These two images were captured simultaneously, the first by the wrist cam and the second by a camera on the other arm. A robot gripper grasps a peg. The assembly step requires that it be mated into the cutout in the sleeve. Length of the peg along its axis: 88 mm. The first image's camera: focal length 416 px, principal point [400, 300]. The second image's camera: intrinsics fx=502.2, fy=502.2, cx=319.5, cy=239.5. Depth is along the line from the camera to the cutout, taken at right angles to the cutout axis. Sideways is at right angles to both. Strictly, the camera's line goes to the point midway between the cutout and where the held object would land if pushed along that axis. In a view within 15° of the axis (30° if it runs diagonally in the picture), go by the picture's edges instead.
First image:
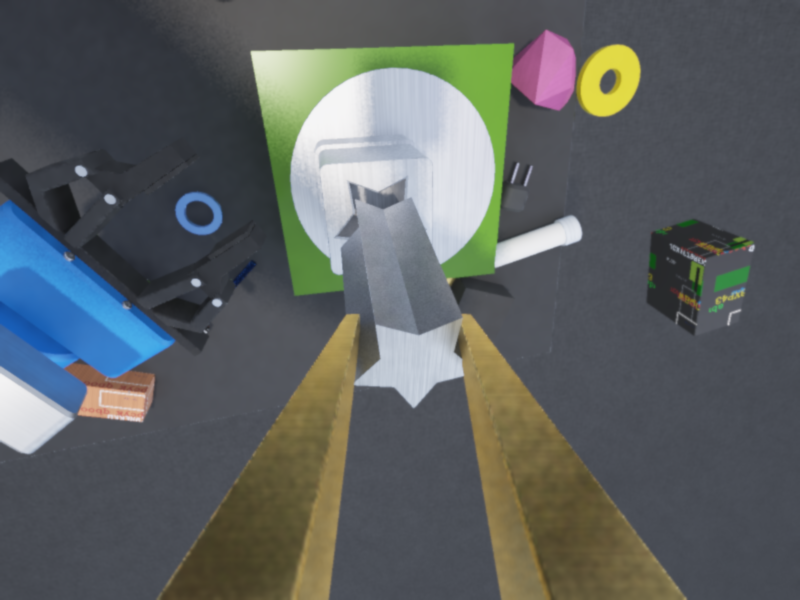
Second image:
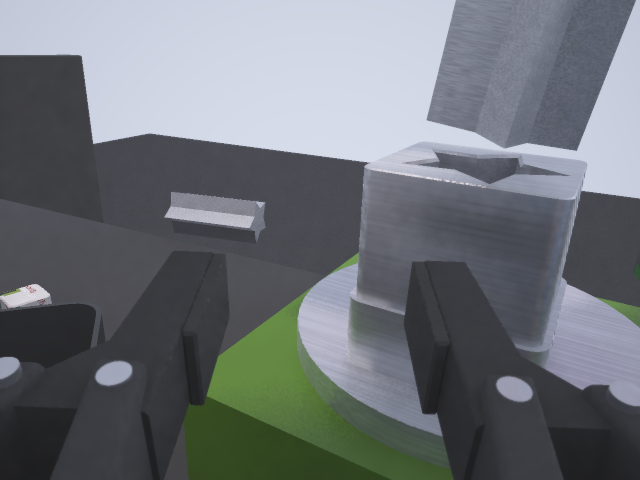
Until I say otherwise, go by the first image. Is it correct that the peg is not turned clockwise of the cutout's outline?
No
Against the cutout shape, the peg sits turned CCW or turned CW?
CW
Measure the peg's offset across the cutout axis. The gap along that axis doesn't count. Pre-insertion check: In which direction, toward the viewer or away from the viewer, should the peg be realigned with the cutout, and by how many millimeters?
Toward the viewer, 3.2 mm
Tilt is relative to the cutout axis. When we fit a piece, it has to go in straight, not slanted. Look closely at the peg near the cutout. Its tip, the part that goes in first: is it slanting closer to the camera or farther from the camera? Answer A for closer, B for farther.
A
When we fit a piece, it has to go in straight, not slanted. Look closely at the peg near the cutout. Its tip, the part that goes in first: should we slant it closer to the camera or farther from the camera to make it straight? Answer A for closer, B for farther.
B
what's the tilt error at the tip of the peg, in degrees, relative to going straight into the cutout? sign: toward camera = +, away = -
+8°
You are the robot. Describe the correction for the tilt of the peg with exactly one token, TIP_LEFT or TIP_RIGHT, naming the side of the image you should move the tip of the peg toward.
TIP_LEFT
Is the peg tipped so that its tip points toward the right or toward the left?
Its tip points toward the right.
